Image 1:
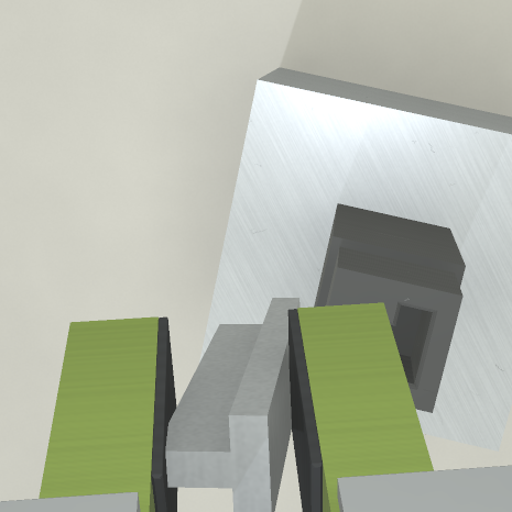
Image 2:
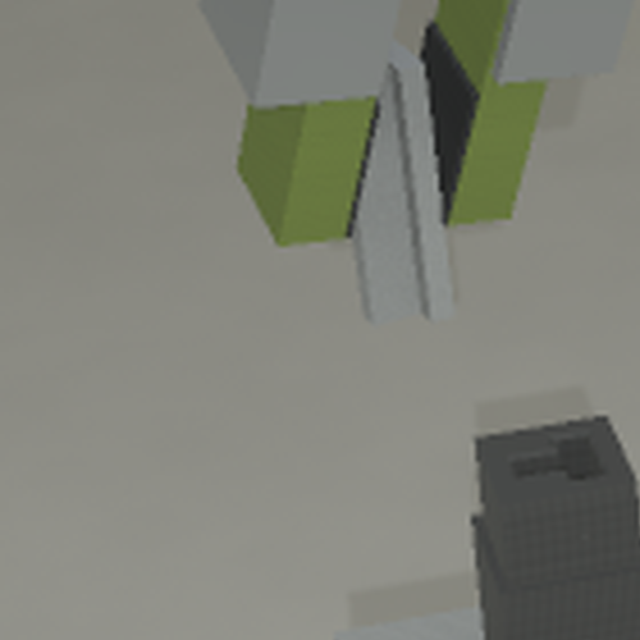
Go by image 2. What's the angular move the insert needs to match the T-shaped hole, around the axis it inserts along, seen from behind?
14 degrees clockwise

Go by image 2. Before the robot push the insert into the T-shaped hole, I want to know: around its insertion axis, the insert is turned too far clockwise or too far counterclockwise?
Too far counterclockwise

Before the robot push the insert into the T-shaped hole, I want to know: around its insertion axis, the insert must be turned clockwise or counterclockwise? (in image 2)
Clockwise

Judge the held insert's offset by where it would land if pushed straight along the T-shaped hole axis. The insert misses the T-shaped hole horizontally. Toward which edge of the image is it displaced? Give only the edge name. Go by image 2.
left

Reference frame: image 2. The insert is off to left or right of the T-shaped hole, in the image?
Left
